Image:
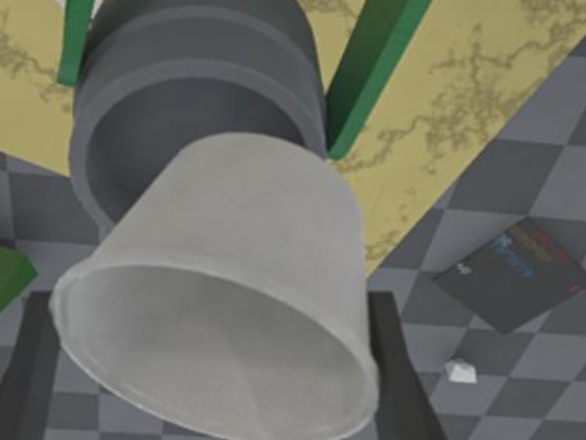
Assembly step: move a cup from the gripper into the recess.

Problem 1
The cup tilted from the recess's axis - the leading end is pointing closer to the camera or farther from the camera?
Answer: closer
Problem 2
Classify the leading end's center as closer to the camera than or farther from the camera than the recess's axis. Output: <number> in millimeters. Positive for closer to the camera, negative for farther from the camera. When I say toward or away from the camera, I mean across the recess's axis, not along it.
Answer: 0
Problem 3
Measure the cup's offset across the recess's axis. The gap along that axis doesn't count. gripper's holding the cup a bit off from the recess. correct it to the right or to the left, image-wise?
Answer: to the left
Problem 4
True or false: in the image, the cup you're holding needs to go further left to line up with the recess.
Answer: True
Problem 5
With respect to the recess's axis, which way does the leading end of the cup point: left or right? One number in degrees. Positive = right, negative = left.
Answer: 16
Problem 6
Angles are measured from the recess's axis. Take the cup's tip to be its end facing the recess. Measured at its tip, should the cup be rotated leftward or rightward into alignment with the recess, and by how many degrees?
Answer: Leftward, 16°
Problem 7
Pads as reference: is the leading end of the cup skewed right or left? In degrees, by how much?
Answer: right, 16°
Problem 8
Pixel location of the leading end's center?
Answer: [261, 209]
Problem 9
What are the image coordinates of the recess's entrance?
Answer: [197, 175]
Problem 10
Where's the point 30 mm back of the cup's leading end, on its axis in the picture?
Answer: [219, 333]
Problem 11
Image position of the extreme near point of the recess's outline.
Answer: [193, 77]
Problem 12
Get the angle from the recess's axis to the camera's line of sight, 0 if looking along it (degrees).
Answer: 40°
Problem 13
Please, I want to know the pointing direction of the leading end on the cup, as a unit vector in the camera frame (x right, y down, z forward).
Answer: [0.28, -0.79, 0.55]
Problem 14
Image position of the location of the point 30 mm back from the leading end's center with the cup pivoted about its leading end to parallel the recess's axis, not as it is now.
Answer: [267, 327]
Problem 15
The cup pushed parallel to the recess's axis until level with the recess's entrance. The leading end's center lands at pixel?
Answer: [259, 176]
